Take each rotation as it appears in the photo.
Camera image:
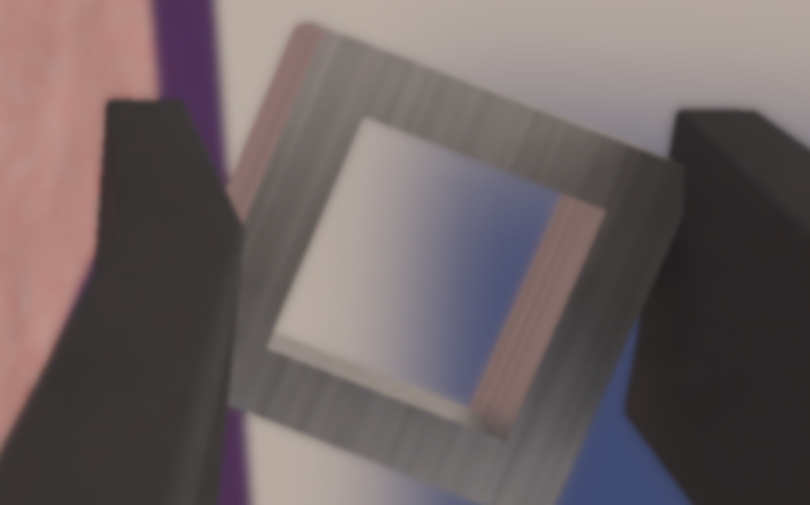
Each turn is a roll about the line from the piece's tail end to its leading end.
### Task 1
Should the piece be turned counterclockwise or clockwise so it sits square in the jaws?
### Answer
counterclockwise
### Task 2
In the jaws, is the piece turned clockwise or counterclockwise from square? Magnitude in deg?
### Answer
20.6° clockwise
